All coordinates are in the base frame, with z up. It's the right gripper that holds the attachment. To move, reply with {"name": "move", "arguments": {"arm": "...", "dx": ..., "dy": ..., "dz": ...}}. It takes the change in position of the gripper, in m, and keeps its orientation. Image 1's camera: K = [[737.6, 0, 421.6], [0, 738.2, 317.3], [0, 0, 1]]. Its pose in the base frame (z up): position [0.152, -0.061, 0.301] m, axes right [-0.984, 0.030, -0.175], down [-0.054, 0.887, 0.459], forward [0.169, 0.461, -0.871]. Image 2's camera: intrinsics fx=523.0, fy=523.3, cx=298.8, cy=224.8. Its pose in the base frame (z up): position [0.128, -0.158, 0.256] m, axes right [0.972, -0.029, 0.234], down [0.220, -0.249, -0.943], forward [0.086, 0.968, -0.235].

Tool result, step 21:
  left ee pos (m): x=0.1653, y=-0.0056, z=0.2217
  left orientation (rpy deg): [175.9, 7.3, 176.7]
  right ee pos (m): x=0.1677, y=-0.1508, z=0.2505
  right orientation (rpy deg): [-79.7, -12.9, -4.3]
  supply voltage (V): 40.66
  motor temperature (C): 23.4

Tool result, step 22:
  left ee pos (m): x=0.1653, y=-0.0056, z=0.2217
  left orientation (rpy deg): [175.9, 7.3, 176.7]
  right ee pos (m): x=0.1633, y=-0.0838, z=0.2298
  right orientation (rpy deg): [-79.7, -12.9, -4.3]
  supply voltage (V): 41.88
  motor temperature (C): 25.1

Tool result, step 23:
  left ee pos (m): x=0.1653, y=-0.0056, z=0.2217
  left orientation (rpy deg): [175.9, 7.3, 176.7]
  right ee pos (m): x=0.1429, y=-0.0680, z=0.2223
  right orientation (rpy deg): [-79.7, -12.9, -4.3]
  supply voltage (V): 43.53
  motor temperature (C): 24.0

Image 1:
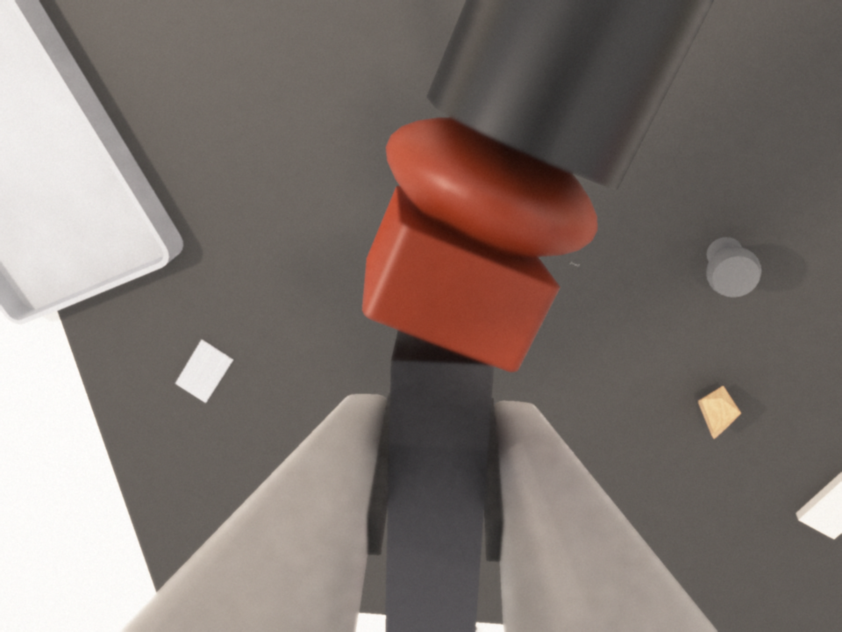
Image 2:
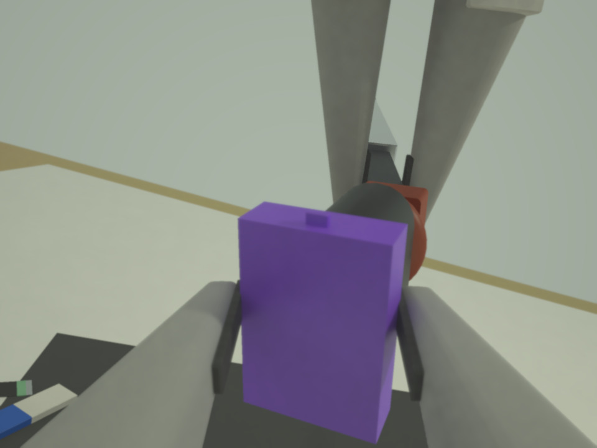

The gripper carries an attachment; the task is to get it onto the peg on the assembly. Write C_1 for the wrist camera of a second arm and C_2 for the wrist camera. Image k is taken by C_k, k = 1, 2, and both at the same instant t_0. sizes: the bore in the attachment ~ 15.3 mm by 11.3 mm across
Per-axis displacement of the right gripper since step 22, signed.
x=-0.0204, y=0.0158, z=-0.0075
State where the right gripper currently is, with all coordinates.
x=0.1429, y=-0.0680, z=0.2223
